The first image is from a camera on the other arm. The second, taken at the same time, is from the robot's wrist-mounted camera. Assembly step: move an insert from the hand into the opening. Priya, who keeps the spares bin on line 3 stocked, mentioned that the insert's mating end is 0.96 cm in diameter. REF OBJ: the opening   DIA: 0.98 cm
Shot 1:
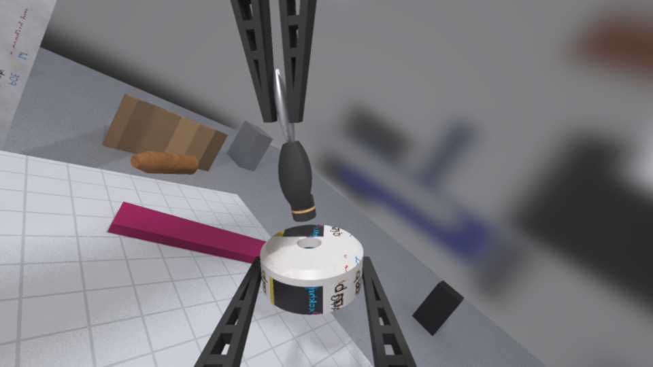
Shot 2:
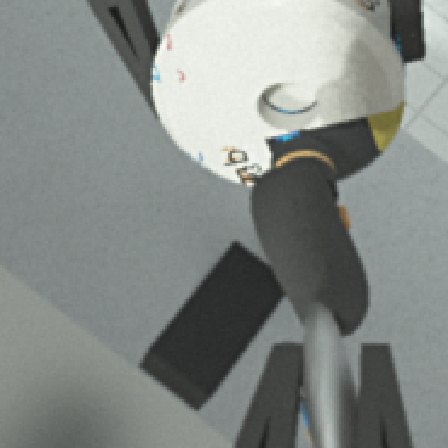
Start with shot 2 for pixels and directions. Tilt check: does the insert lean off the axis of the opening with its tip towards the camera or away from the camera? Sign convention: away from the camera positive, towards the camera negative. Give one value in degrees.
2
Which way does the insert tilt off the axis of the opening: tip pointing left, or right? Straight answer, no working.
Left
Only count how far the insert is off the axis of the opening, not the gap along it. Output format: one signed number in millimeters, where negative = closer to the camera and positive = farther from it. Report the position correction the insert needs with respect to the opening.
-2.3
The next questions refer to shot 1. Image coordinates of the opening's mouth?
(309, 242)
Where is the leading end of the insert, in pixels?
(304, 217)
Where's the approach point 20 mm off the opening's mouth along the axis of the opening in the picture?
(308, 195)
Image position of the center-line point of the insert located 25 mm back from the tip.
(293, 157)
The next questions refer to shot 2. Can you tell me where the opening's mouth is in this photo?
(287, 108)
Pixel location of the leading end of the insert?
(301, 160)
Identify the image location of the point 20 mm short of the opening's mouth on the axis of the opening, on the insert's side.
(274, 194)
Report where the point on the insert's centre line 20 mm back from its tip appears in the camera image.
(313, 254)
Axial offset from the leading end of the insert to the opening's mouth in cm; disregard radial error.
0.94 cm
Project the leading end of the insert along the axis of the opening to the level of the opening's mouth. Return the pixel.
(305, 122)
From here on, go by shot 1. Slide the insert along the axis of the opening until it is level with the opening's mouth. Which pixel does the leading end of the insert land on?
(305, 238)
